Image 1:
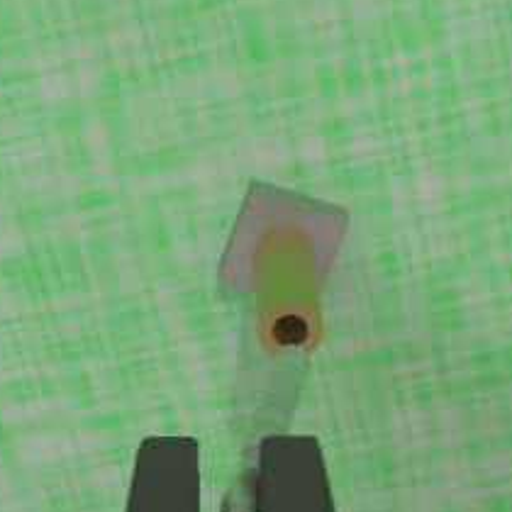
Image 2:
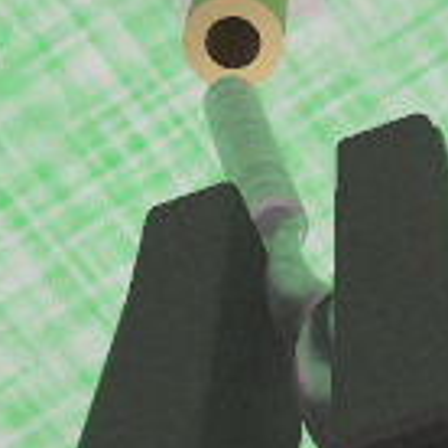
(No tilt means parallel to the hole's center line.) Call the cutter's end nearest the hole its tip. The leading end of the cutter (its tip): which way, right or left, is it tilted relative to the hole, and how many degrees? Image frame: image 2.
Left, 11°

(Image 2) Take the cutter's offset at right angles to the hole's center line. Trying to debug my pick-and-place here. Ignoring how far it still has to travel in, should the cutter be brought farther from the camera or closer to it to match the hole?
Closer

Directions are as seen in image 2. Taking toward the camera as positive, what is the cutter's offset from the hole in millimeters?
-1 mm

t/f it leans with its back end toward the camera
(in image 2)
true

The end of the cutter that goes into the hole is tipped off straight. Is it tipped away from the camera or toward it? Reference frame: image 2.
away
